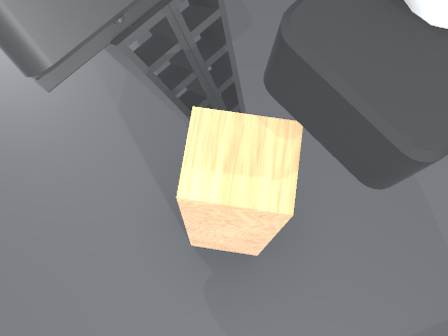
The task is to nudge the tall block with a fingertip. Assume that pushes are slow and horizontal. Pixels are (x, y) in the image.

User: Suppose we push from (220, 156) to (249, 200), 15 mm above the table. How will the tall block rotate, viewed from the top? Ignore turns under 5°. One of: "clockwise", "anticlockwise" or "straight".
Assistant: clockwise
